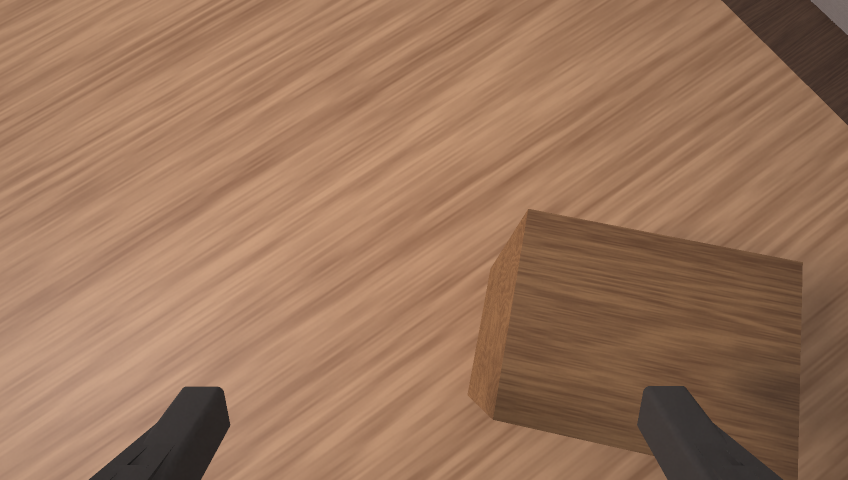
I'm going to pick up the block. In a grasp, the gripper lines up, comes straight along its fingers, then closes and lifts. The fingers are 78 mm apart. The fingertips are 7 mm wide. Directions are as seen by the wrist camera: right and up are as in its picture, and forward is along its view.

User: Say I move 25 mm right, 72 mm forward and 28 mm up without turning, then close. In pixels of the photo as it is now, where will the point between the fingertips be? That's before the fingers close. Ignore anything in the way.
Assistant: (501, 251)

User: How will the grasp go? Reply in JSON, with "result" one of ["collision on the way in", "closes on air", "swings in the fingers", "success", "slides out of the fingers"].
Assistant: {"result": "collision on the way in"}
